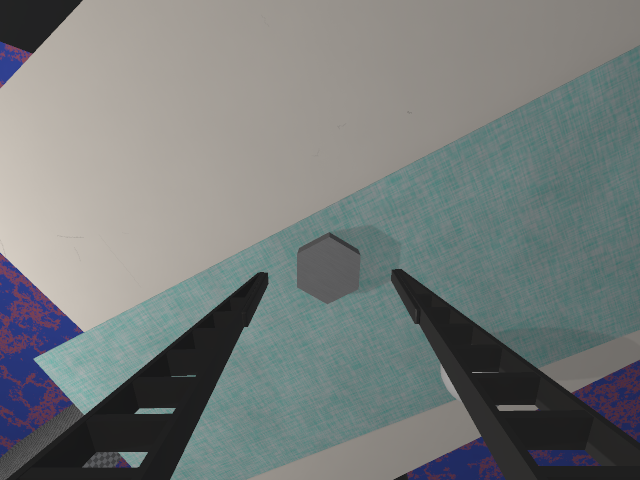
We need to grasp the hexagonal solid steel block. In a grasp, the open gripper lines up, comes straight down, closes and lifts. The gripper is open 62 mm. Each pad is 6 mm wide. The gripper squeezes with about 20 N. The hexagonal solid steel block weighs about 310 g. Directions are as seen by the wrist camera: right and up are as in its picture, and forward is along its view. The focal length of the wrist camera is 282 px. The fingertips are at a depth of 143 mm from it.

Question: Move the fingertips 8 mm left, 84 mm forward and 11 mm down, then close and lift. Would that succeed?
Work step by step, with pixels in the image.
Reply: Open fingertips: (278, 277) and (355, 275)
Their height above the table: 26 mm
Way in: clear.
Between the pads: nothing. They close 9 mm short of it.
Answer: No
